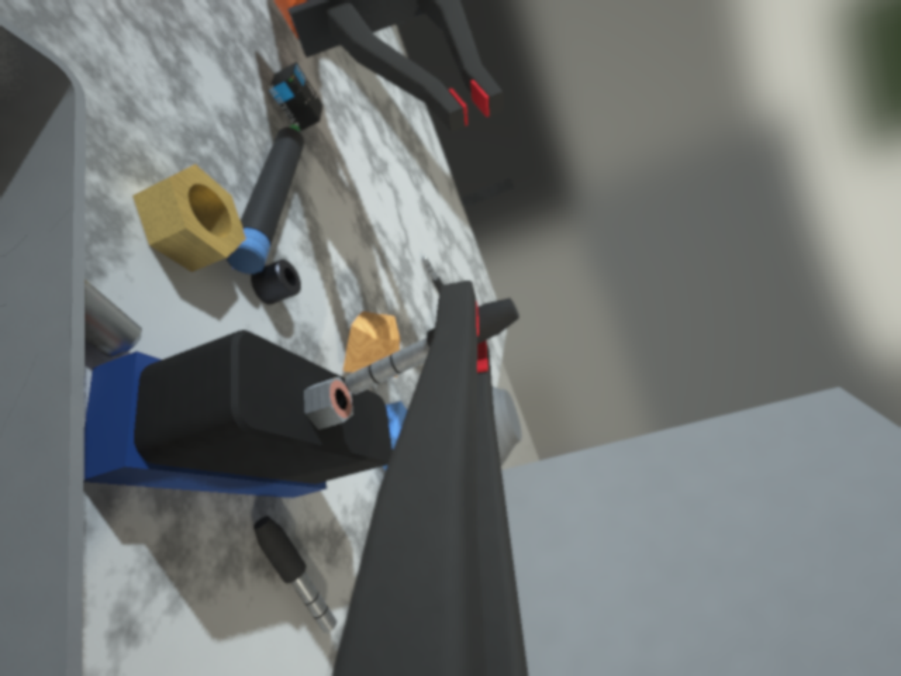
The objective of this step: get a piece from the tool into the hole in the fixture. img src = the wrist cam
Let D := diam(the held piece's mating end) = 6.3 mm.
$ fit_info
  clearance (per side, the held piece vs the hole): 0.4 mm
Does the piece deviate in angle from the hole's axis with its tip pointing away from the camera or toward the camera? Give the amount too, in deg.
away, 1°

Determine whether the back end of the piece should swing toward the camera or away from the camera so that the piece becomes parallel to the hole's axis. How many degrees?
away, 1°

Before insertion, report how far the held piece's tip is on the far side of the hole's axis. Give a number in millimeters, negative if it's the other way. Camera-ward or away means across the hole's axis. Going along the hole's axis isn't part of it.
0.3

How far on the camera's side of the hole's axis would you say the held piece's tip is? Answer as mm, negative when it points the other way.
-0.3

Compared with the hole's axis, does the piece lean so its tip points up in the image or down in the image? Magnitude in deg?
down, 7°

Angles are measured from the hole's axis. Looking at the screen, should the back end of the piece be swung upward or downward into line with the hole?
downward

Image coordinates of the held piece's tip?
(349, 385)

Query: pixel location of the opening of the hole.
(341, 399)

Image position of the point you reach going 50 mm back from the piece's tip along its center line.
(497, 316)

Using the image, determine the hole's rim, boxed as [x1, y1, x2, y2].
[334, 387, 347, 410]

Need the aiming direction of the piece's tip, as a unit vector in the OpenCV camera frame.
[-0.87, 0.41, 0.27]

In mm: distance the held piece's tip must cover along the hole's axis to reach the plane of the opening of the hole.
3.9 mm

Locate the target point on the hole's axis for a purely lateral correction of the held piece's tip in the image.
(352, 395)

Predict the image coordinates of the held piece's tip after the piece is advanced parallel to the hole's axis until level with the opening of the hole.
(338, 389)

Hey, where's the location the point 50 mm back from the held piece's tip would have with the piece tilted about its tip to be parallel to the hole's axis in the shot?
(505, 335)
